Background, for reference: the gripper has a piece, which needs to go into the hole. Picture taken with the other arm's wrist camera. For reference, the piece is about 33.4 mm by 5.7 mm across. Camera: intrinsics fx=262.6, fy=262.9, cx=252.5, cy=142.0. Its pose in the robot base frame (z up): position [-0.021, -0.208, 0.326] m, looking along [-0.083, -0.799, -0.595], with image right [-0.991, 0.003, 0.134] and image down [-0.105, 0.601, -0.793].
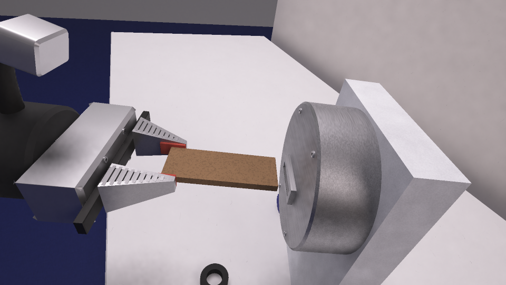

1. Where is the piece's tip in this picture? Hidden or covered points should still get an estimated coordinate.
(276, 173)

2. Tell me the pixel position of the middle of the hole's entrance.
(285, 177)

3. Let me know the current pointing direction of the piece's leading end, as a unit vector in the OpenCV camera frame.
[0.99, 0.11, 0.08]

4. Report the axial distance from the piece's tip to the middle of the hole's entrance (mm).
8.9 mm

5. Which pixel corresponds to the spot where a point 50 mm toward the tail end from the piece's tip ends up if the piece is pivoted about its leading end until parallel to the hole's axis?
(214, 167)

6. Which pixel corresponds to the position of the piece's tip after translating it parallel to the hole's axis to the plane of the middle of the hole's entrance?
(286, 174)

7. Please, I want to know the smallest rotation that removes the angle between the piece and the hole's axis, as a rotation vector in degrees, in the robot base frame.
[0, 0, 0]

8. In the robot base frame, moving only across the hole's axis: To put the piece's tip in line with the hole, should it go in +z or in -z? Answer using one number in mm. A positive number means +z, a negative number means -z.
-3.8

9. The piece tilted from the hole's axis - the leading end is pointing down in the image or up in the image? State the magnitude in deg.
0°

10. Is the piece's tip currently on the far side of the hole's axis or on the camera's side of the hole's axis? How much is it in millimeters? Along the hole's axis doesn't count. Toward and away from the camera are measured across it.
Hard to tell from this view: somewhere between 15.0 mm to the camera's side and 1.0 mm to the far side. A closer look or another angle would help.

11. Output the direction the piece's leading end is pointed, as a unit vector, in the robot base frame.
[-1.00, 0.00, 0.00]

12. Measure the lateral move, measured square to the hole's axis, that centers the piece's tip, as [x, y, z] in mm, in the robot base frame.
[0.0, -0.1, -3.8]
